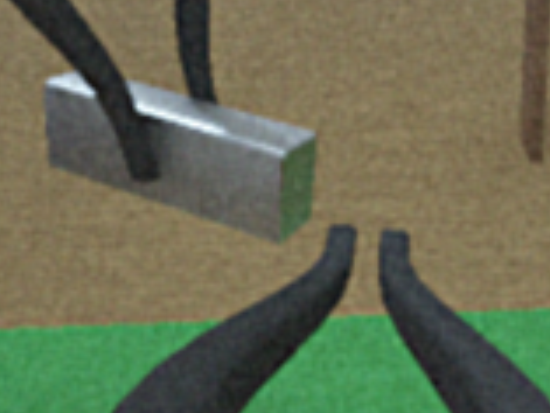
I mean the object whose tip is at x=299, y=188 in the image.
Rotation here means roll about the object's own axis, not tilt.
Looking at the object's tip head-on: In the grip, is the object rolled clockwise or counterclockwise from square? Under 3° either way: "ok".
Clockwise
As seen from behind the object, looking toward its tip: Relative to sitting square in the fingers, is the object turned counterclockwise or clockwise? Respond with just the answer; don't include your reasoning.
Counterclockwise
